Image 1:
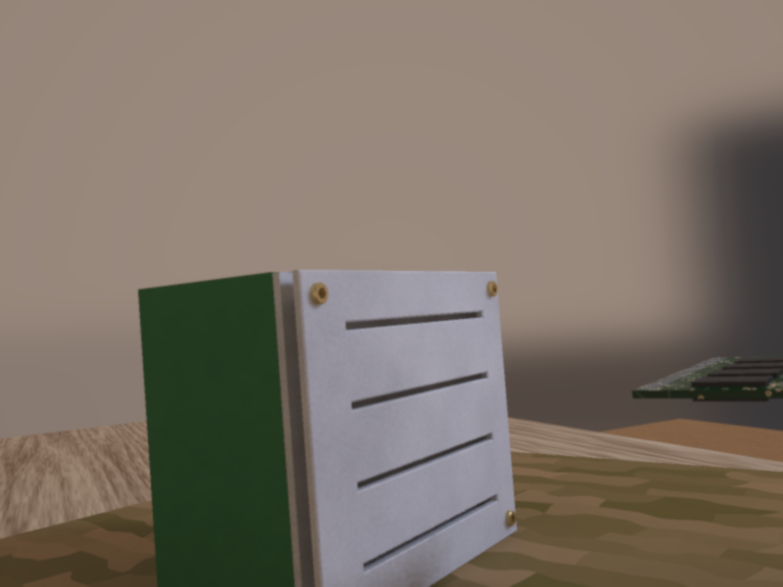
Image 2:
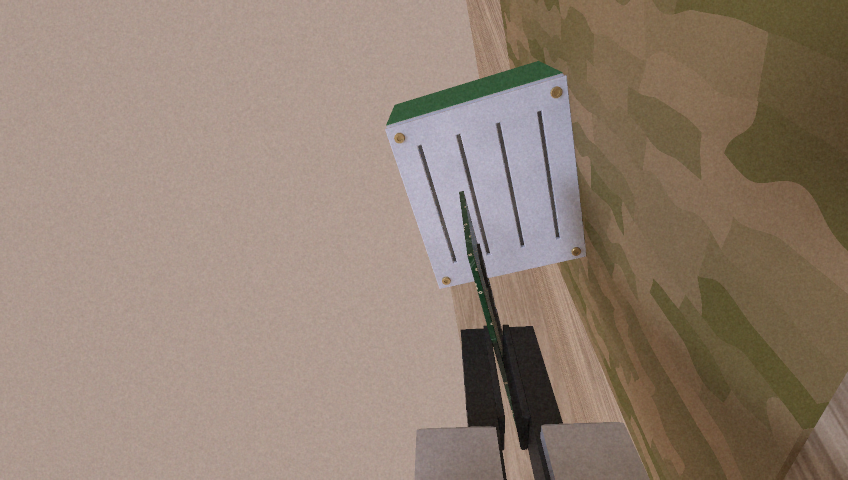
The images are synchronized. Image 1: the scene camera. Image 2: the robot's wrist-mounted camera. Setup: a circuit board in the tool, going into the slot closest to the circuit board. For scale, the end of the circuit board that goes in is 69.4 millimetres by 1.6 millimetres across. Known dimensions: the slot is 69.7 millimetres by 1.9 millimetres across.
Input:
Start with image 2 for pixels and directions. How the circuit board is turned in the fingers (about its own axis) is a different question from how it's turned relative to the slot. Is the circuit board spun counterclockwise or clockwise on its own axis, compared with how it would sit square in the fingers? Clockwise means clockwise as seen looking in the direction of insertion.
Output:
Counterclockwise
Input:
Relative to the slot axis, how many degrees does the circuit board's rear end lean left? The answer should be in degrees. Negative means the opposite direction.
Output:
0
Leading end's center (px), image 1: [678, 375]
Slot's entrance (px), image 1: [429, 388]
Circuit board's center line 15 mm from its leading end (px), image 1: [750, 373]
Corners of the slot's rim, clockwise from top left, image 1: [355, 401], [485, 372], [486, 378], [355, 409]
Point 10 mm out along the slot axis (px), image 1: [461, 388]
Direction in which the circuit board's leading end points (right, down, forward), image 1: [-0.82, 0.08, 0.56]
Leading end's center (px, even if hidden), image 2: [483, 274]
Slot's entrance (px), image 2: [474, 199]
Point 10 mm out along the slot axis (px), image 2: [476, 208]
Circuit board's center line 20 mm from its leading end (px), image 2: [490, 310]
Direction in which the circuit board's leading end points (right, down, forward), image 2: [0.02, -0.50, 0.87]
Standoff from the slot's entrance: 66.4 mm
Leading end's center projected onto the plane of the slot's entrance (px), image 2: [469, 200]
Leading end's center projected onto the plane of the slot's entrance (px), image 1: [429, 379]
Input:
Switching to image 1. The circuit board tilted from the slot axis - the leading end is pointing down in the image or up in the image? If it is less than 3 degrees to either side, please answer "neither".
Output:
neither
